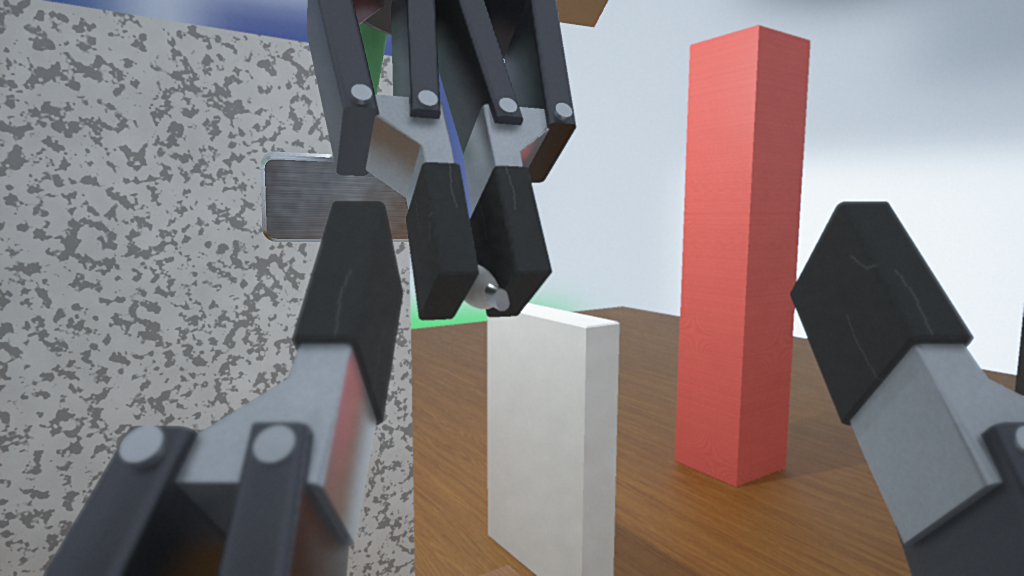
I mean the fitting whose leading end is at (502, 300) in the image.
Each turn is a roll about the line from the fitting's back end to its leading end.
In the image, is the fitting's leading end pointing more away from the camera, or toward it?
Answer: Toward

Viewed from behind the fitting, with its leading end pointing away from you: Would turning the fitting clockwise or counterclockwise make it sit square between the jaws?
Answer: Counterclockwise
